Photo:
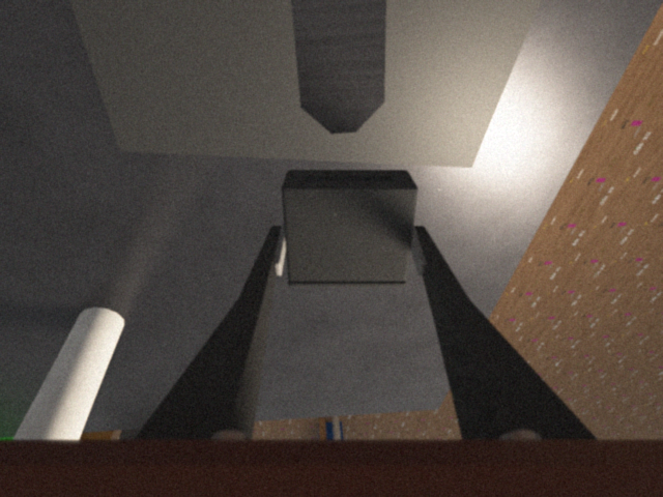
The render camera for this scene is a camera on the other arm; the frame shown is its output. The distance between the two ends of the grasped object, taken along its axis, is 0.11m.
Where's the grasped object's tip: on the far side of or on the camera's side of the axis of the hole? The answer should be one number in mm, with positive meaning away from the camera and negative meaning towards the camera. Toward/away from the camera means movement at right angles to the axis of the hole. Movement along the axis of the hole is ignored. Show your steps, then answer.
Tip at (343, 132), hole at (348, 178)
Gap along the axis ≈ 12.3 mm
Pushed straight in, it lands at (342, 172)
Its miss has a component of 5.6 px away from the camera
Scale that way ≈ 1.05 px/mm
Offset = 5.6 / 1.05 = 5.3 mm
Answer: 5.3
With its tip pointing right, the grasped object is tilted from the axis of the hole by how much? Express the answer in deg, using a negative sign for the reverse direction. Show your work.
Tip at (343, 132)
30 mm back along its center line: (339, 13)
If it were straight, that would be at (345, 13)
The difference has a component of 6.3 px left
At about 3.89 px/mm, that's 6.3 / 3.89 = 1.6 mm
Its back end leans asin(1.6 / 30) = 3° that way, so its tip points right
Answer: 3
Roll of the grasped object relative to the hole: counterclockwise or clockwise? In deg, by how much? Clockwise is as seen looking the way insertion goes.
counterclockwise, 3°
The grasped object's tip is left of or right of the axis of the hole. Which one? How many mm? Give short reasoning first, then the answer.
Tip at (343, 132), hole at (348, 178)
Gap along the axis ≈ 12.3 mm
Pushed straight in, it lands at (342, 172)
Its miss has a component of 6.0 px left
Scale that way ≈ 3.24 px/mm
Offset = 6.0 / 3.24 = 1.9 mm
Answer: left, 1.9 mm
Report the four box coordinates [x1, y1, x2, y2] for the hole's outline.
[304, 176, 393, 180]
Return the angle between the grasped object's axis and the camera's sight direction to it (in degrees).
78°
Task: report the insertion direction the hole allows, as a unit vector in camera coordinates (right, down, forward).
[0.00, 0.87, 0.50]
